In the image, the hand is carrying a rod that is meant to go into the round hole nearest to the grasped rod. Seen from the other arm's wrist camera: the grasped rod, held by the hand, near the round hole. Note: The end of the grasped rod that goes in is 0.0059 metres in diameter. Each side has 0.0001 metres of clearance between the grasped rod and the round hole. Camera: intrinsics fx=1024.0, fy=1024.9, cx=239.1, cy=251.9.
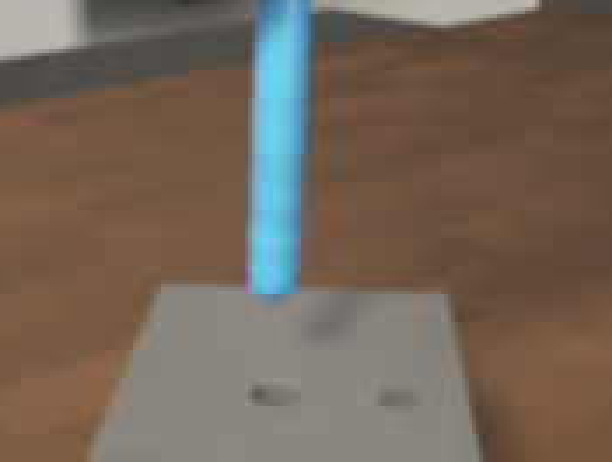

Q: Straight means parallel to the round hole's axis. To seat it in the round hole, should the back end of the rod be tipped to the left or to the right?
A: left
